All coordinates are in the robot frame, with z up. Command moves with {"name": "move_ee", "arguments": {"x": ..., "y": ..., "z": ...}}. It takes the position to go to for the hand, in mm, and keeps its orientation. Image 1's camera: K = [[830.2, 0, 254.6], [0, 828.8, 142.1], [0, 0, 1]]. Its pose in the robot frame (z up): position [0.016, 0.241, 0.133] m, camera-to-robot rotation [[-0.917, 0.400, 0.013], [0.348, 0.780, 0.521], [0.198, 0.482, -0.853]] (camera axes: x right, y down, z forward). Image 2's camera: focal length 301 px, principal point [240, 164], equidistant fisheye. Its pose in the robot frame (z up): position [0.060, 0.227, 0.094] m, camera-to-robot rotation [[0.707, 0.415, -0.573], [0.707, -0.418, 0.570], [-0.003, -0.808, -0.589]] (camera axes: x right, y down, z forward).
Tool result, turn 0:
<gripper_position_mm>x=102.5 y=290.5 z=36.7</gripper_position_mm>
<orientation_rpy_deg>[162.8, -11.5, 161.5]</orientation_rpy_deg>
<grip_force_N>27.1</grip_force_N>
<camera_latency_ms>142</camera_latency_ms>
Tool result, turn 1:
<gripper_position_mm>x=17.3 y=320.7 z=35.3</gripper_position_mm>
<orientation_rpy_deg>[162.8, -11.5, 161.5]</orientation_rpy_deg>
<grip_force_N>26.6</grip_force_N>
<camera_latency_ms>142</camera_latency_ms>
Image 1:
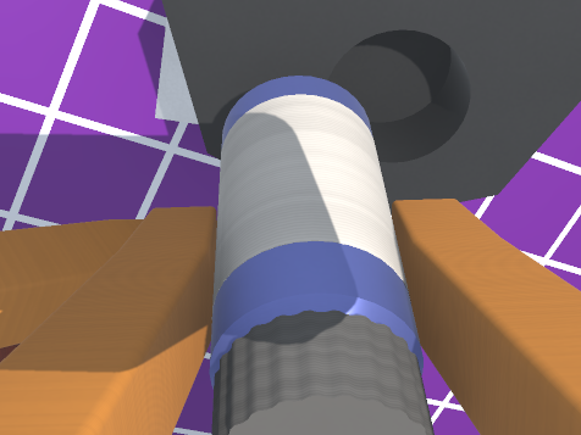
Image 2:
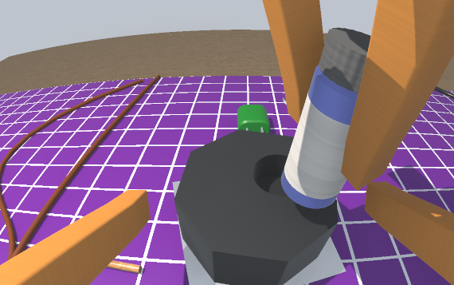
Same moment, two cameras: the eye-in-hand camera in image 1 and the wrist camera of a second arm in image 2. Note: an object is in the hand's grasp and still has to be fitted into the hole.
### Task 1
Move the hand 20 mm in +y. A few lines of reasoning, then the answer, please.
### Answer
Now at x=17.3 y=320.7 z=35.3
Move by x=0.0 y=20.0 z=0.0
x: 17.3 + 0.0 = 17.3
y: 320.7 + 20.0 = 340.7
z: 35.3 + 0.0 = 35.3
Answer: {"name": "move_ee", "arguments": {"x": 17.3, "y": 340.7, "z": 35.3}}
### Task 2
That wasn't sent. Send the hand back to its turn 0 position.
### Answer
{"name": "move_ee", "arguments": {"x": 102.5, "y": 290.5, "z": 36.7}}
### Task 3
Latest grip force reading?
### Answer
26.6 N
